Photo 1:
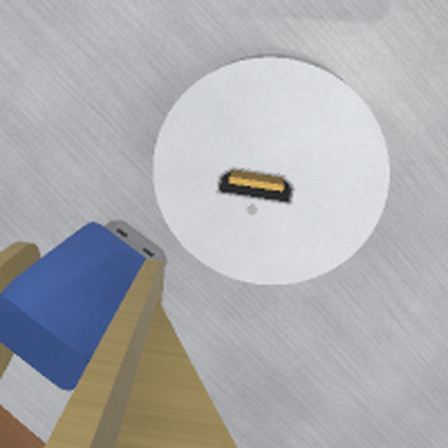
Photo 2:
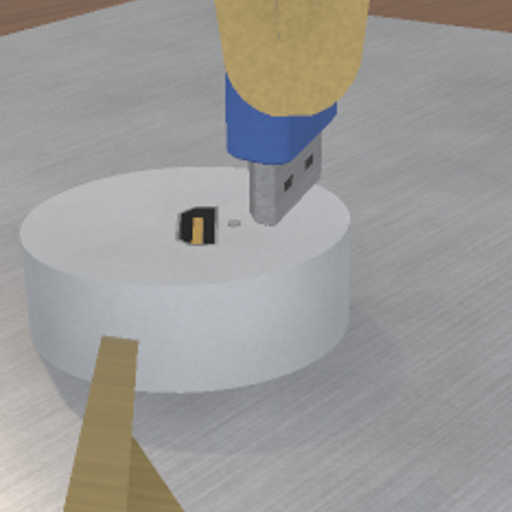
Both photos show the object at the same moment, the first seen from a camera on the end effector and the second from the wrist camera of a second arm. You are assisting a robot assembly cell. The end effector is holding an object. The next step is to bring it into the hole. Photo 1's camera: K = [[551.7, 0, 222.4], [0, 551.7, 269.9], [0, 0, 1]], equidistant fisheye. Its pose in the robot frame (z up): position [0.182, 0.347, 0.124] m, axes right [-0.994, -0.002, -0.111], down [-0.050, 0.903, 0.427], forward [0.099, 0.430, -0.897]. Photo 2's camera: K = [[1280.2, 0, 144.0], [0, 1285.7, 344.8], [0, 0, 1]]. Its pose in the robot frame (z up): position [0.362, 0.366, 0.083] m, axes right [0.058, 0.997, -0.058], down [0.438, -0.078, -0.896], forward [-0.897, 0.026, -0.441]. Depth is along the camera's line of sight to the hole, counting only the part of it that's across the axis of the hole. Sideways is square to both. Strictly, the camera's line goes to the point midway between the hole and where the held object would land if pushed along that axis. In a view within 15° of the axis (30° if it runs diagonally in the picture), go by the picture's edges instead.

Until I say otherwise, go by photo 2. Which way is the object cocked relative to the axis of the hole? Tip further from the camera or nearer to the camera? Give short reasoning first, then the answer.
Tip at (282, 199)
10 mm back along its center line: (282, 126)
If it were straight, that would be at (281, 122)
The difference has a component of 3.5 px nearer to the camera
At about 2.4 px/mm, that's 3.5 / 2.4 = 1.5 mm
Its back end leans asin(1.5 / 10) = 9° that way, so its tip points further from the camera
So: further

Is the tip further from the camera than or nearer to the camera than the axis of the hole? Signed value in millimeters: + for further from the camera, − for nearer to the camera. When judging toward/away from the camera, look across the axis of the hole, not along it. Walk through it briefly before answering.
Photo 2: tip at (282, 199), hole at (197, 225)
Photo 1: tip at (138, 242), hole at (256, 185)
Let g be the gap along the axis, d the offset away from photo 2's camera, and s the offset to the right in photo 2
s ≈ 11.6 mm
In photo 2 it looks 2.8 mm out along the axis: 0.93 g + 0.36 d - 0.01 s = 2.8
In photo 1 it looks -20.5 mm across the axis (right is positive): 1.0 d + 0.05 s = -20.5
Solving: g = 11.3 mm, d = -21.1 mm
So: -21.1

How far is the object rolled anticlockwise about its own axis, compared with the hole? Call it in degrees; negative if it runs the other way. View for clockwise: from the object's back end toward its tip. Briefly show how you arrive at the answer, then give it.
Across its tip, its midline runs from (266, 196) to (298, 203)
Matched to the hole, that would run from (264, 199) to (300, 199)
So it's rolled about 27° clockwise
So: -27
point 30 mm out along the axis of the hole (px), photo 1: (245, 240)
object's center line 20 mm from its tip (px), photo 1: (92, 287)
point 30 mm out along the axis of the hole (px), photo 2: (188, 17)
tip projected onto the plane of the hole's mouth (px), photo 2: (283, 280)
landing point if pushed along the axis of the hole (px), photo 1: (151, 222)
